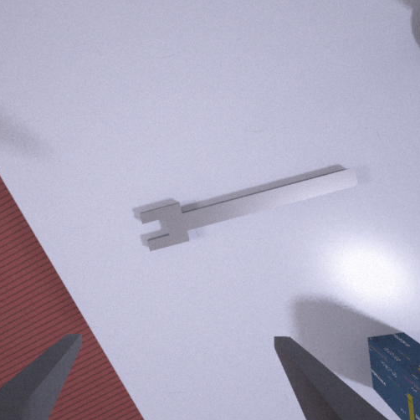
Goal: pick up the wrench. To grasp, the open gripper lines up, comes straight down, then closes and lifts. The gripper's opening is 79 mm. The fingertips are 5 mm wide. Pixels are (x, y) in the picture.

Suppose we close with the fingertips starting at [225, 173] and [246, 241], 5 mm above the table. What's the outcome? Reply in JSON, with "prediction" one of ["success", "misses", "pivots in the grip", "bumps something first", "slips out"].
{"prediction": "success"}
